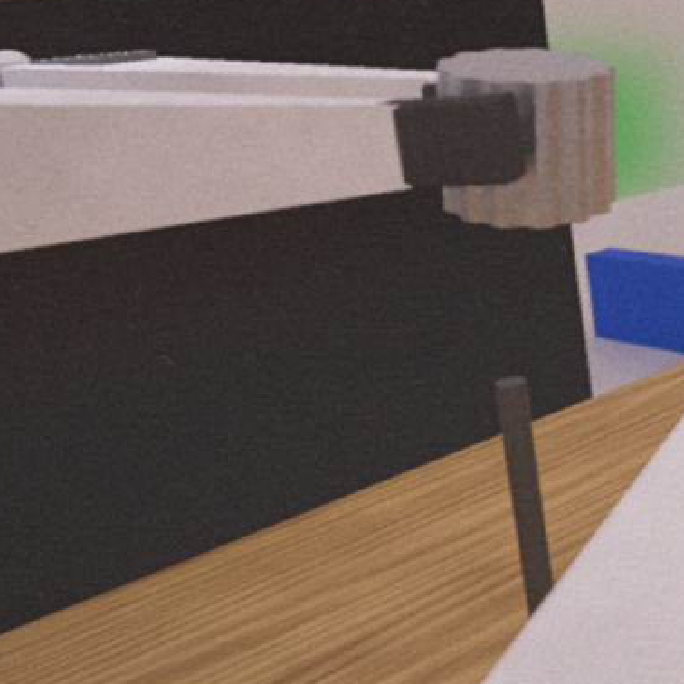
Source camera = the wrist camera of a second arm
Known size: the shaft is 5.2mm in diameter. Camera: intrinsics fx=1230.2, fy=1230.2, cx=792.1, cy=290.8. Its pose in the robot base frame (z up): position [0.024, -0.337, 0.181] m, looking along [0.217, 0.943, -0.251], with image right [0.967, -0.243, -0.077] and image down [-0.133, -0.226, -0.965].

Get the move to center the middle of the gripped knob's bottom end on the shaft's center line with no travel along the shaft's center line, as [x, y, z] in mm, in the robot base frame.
[-7.5, -5.7, 0.0]
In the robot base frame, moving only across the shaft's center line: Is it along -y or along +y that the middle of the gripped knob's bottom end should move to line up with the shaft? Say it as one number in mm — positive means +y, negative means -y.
-6
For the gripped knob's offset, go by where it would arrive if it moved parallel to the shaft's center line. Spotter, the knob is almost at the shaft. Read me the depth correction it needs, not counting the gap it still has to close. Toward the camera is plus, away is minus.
+6 mm
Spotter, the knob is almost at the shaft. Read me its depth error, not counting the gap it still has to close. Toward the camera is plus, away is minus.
-6 mm
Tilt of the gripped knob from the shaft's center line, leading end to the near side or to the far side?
far side
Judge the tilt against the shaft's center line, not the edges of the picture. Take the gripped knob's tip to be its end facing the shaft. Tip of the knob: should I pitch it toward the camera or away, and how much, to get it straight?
Toward, 8°
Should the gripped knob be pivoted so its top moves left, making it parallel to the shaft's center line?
yes
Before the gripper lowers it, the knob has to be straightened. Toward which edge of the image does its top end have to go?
Left
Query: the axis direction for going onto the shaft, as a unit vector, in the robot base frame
[0.00, 0.00, -1.00]
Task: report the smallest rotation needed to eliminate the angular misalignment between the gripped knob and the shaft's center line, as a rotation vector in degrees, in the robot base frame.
[-8, -5, 0]
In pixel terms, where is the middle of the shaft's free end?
(510, 382)
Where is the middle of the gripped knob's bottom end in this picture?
(530, 201)
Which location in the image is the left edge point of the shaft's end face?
(494, 384)
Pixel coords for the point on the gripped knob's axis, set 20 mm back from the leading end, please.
(527, 85)
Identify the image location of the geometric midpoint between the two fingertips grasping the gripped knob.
(559, 122)
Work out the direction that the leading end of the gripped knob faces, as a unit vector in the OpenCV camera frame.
[-0.05, 0.93, 0.36]
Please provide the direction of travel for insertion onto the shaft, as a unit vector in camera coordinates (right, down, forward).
[0.08, 0.97, 0.25]
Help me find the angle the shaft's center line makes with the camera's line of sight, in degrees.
73 degrees
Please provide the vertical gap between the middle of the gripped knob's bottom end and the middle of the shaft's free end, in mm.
29 mm
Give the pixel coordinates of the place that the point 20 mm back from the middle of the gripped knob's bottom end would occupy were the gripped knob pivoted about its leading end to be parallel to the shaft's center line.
(515, 83)
